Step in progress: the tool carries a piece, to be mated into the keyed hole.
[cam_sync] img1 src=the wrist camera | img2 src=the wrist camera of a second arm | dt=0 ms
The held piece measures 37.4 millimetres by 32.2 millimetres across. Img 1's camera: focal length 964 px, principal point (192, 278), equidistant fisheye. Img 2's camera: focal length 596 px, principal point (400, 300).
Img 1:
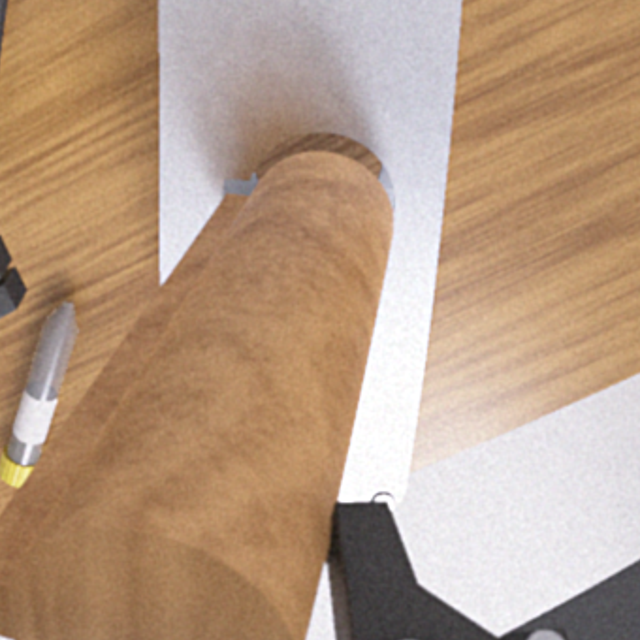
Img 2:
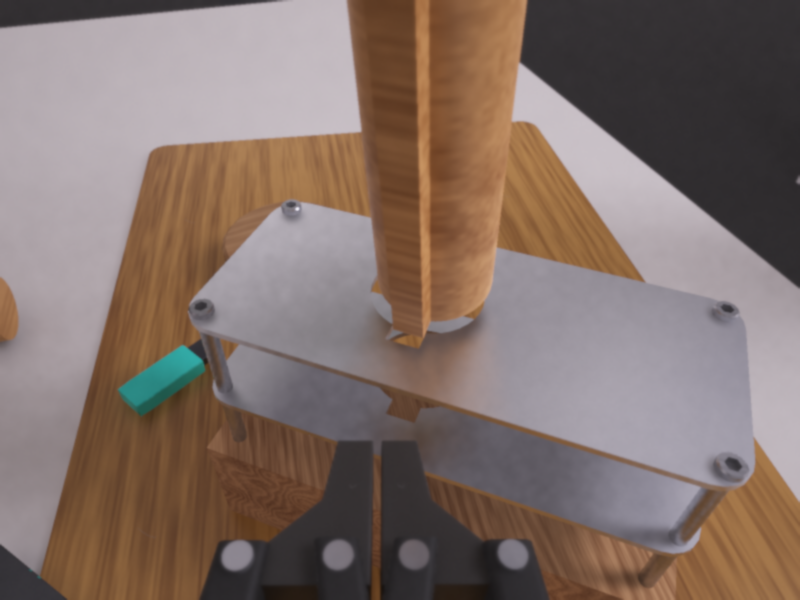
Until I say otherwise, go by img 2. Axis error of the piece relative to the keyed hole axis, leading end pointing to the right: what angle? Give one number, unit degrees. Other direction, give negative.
+2.6

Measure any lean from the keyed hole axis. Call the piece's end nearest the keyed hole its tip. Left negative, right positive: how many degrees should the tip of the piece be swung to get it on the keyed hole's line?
-2.6°

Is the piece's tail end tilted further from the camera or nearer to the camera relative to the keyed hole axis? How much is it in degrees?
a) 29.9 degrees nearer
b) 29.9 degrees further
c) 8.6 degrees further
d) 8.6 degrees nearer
d

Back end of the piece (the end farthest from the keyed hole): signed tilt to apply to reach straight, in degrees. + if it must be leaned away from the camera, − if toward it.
8.6°

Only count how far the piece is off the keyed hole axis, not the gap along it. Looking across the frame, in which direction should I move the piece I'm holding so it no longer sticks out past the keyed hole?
To the left.

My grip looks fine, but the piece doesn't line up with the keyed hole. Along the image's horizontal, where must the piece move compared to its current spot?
To the left of it.

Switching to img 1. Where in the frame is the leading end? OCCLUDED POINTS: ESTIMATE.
(320, 222)

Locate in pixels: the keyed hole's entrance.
(320, 204)

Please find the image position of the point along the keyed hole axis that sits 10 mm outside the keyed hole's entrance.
(321, 220)

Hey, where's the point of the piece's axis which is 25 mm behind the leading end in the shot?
(303, 267)

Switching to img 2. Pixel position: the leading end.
(434, 275)

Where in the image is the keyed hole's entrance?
(427, 291)

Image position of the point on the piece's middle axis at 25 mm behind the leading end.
(435, 210)

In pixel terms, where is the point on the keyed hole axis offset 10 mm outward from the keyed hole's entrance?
(429, 265)

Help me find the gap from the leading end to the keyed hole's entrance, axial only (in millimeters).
7 mm

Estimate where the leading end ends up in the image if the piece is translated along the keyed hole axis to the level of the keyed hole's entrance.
(433, 293)

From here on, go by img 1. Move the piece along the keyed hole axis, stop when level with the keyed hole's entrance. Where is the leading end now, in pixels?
(320, 211)
